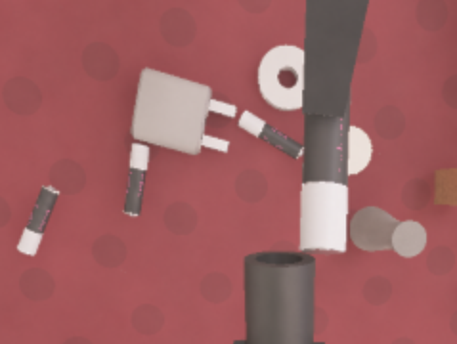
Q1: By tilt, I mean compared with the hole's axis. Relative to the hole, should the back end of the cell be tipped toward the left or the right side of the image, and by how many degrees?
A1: Toward the left side, 2 degrees
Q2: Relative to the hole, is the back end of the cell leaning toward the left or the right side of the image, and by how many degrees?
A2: Toward the right side, 2 degrees
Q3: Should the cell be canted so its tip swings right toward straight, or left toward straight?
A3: Right
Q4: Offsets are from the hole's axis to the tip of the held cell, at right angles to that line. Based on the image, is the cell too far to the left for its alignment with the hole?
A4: No
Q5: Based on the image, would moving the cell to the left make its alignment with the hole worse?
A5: No
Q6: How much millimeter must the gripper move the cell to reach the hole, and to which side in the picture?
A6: 9.9 mm to the left
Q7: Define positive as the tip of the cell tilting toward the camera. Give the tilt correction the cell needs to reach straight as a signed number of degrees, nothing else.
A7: -20
